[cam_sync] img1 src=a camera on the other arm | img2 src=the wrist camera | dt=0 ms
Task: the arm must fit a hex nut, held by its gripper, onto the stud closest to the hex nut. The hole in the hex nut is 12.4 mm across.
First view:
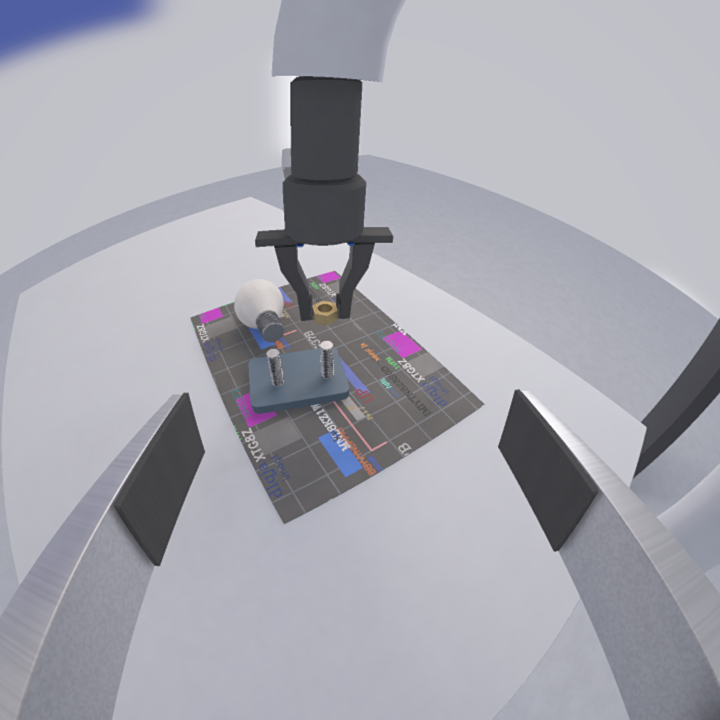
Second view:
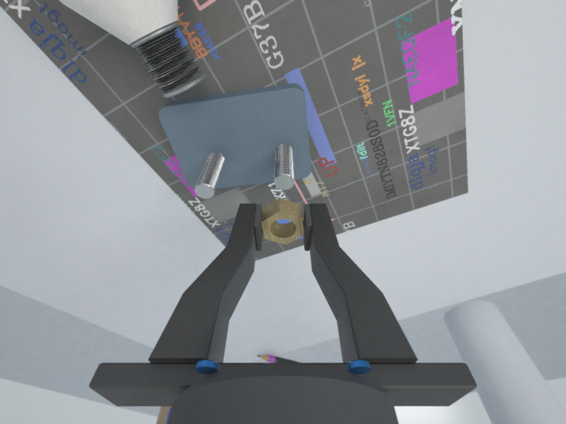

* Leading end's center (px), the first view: (325, 317)
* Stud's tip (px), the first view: (326, 344)
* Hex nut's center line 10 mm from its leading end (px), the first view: (324, 308)
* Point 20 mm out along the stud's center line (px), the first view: (326, 327)
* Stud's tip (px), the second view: (284, 182)
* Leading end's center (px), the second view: (283, 214)
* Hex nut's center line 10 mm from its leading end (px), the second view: (283, 228)
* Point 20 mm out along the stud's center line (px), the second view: (284, 203)
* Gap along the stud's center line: 29.9 mm
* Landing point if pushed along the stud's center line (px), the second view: (283, 181)
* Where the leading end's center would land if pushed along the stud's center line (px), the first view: (325, 344)
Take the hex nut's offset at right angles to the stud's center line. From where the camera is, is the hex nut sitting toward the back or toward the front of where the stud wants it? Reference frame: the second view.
front
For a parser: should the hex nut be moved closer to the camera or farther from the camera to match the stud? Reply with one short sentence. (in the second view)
It should be moved farther from the camera.
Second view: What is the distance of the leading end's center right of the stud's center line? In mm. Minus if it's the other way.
-0.8
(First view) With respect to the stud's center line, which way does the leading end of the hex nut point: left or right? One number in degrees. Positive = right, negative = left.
0
